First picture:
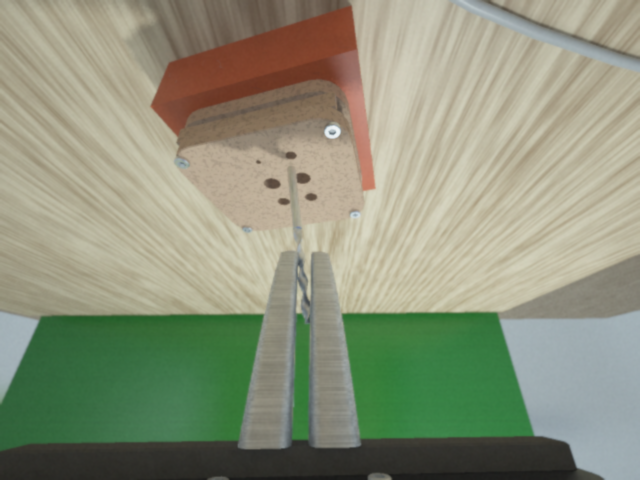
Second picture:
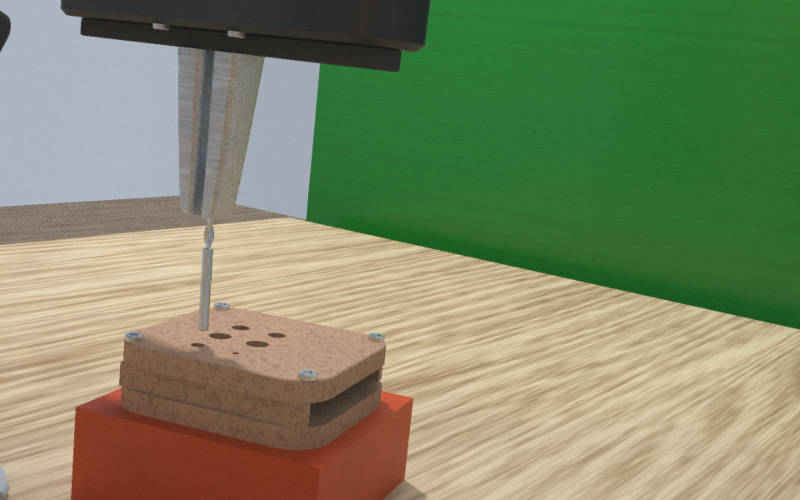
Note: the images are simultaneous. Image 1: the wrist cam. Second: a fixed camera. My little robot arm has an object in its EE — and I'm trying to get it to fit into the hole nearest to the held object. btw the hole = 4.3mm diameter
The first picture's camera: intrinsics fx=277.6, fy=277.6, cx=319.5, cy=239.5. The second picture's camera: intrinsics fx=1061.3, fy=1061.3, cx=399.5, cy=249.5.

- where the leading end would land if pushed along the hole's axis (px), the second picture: [201, 344]
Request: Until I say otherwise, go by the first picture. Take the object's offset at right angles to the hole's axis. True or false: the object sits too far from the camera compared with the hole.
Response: True
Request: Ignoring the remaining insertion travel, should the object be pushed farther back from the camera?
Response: No.
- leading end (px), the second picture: [202, 330]
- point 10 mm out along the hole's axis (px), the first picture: [289, 176]
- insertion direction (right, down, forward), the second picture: [-0.10, 0.98, 0.18]
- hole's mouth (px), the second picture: [197, 345]
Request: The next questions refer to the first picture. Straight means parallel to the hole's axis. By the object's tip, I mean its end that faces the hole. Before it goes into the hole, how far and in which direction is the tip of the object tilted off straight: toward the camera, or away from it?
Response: 5° toward the camera
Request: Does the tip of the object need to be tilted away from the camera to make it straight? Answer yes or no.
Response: yes
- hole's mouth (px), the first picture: [291, 155]
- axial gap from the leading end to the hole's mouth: 4.3 mm
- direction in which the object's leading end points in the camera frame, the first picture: [-0.13, -0.92, 0.37]
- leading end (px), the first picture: [291, 167]
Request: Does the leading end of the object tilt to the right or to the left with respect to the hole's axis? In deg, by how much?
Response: 8° left
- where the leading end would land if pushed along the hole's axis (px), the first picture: [291, 159]
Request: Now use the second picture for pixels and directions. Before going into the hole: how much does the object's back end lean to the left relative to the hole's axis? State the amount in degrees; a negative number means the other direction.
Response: 1
